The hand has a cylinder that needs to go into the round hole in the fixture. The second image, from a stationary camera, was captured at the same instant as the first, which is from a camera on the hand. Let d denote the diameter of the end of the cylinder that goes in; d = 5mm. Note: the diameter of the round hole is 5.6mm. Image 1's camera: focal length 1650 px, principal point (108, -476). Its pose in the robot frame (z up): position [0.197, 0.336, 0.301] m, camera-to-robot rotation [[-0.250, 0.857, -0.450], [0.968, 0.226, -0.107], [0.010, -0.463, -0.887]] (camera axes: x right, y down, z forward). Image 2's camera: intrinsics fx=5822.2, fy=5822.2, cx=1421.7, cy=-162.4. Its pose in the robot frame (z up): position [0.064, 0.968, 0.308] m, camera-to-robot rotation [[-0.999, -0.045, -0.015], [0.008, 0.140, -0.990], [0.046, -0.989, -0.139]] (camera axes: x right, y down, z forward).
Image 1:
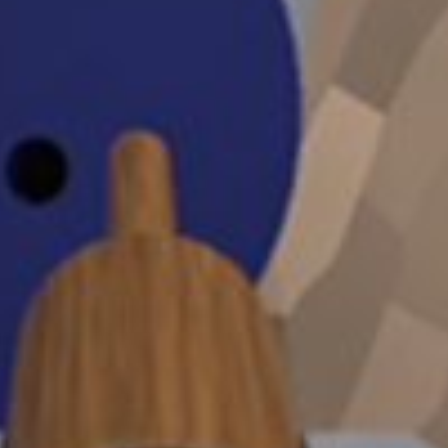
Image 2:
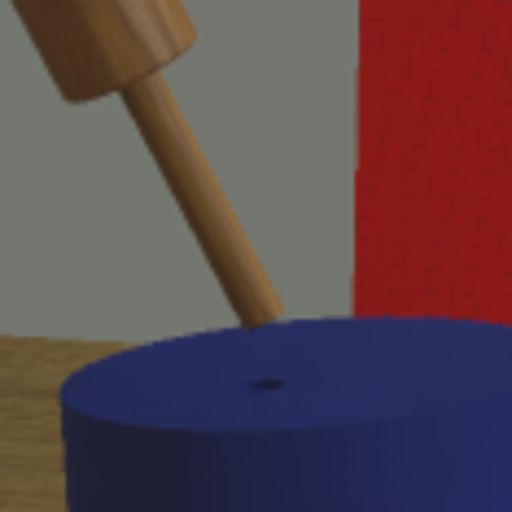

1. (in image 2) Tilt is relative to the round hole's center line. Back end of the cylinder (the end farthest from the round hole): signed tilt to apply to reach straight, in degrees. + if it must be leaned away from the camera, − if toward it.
2°
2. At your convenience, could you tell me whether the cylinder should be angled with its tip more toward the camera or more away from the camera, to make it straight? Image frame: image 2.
Toward
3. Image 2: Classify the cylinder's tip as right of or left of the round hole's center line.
right
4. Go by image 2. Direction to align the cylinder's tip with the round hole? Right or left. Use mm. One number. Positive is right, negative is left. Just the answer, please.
-0.9
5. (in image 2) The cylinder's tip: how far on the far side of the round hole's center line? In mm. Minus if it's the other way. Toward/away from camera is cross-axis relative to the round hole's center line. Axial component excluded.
-8.6
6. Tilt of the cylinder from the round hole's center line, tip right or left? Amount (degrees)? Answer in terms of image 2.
23° right
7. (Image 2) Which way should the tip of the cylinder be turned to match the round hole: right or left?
Left
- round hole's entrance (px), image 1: (36, 170)
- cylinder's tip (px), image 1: (137, 161)
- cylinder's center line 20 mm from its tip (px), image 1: (143, 273)
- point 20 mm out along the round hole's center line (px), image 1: (23, 161)
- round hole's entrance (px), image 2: (260, 385)
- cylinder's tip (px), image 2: (264, 320)
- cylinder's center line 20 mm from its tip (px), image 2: (181, 163)
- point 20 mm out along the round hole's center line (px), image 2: (249, 211)
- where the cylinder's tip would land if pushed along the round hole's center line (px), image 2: (269, 401)
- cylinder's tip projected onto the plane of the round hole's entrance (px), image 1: (137, 165)
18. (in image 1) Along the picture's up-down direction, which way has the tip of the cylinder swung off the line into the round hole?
Upward
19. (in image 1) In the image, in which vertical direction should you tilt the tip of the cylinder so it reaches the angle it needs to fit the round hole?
Down
